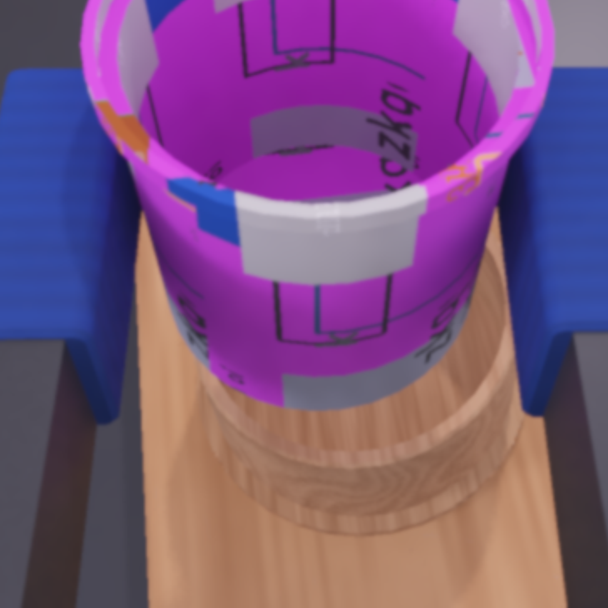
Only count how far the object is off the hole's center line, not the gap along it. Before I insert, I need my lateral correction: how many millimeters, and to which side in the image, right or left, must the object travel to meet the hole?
3.0 mm, right
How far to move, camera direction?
5.1 mm away from the camera.
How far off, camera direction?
5.1 mm too close to the camera.
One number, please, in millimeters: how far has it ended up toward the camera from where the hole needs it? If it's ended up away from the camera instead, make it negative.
+5.1 mm
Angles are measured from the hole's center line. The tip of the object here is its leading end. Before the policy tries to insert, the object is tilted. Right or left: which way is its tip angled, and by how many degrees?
Left, 5.2 degrees
